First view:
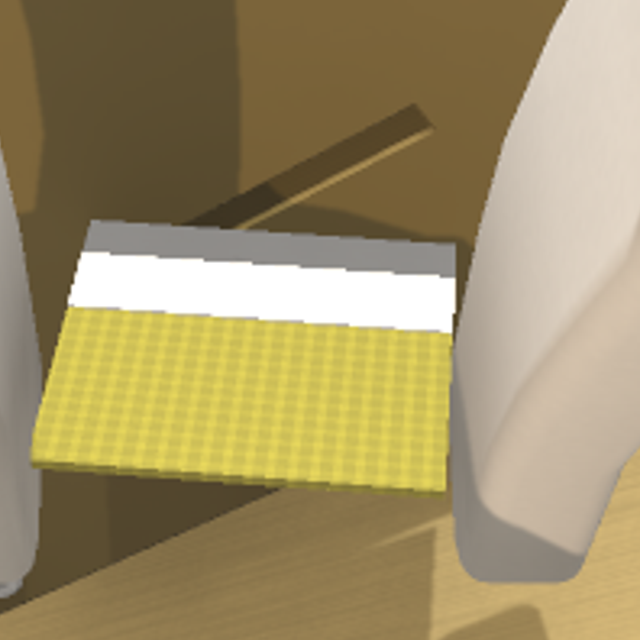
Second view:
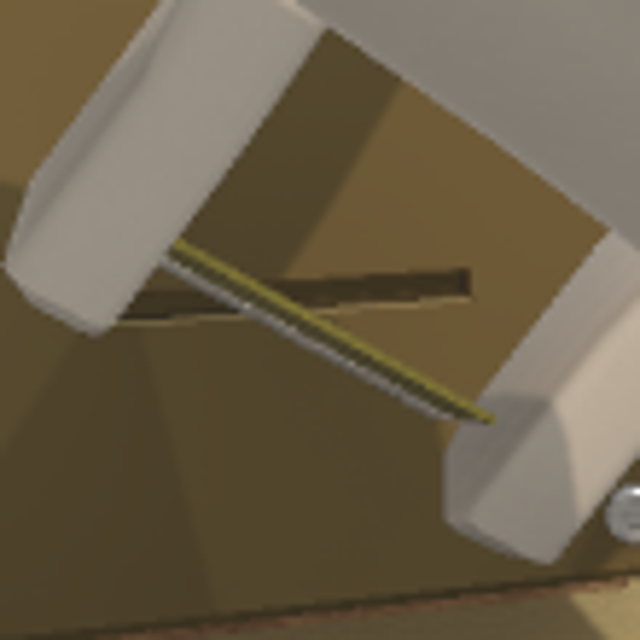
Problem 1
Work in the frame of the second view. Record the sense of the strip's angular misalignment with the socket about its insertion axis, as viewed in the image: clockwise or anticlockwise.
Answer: clockwise
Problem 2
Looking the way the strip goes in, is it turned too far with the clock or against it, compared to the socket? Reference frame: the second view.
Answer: With it
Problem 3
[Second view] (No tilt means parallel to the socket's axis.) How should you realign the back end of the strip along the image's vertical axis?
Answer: Tilt it down
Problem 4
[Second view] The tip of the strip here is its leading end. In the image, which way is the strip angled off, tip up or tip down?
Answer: Tip down
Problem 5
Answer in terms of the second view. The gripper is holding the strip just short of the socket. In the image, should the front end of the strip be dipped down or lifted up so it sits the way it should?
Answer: up
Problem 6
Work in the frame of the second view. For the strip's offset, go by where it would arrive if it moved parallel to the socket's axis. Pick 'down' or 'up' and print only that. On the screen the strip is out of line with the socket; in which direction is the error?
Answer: down
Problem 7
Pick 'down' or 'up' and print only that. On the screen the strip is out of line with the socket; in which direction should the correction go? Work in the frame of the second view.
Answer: up
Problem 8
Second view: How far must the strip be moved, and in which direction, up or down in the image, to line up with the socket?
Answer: 2.4 mm up
